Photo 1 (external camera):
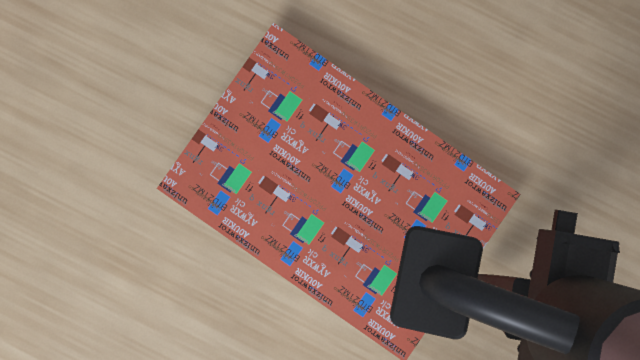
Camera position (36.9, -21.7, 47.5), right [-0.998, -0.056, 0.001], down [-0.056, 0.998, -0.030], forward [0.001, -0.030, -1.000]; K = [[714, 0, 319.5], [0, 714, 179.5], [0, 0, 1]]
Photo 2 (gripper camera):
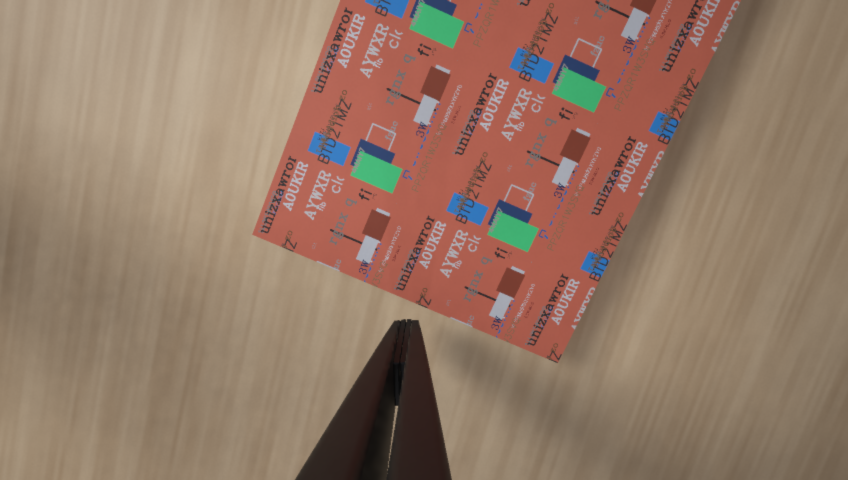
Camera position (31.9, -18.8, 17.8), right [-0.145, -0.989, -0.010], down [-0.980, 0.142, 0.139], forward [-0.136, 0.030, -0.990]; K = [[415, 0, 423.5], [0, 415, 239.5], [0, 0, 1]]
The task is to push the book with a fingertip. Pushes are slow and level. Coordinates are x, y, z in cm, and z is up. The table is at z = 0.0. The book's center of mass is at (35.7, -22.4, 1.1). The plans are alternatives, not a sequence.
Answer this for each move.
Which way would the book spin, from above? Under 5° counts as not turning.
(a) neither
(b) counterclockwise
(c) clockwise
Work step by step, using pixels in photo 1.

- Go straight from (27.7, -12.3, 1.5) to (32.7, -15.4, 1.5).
Center of mass: (338, 191)
Path: (453, 355) to (378, 302)
Looking along the push, its line passes 4.4 cm left of the center of mass.
Pushing on the left turns it clockwise.
Answer: c

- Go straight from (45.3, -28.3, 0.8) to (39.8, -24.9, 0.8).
Center of mass: (338, 191)
Path: (197, 93) to (277, 149)
The line of the push goes through the center of mass.
That leaves almost no lever to turn it.
Answer: a

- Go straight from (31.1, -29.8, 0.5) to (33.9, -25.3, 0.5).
Center of mass: (338, 191)
Path: (413, 83) to (367, 149)
The line of the push goes through the center of mass.
That leaves almost no lever to turn it.
Answer: a

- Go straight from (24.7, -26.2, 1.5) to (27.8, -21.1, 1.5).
Center of mass: (338, 191)
Path: (511, 142) to (459, 217)
Looking along the push, its line passes 7.4 cm left of the center of mass.
Pushing on the left turns it clockwise.
Answer: c

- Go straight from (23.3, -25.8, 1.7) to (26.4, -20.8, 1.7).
Center of mass: (338, 191)
Path: (533, 149) to (481, 224)
Looking along the push, its line passes 8.7 cm left of the center of mass.
Pushing on the left turns it clockwise.
Answer: c

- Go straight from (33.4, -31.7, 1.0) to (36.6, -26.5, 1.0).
Center of mass: (338, 191)
Path: (380, 52) to (327, 128)
Looking along the push, its line passes 2.9 cm right of the center of mass.
Pushing on the right turns it counterclockwise.
Answer: b
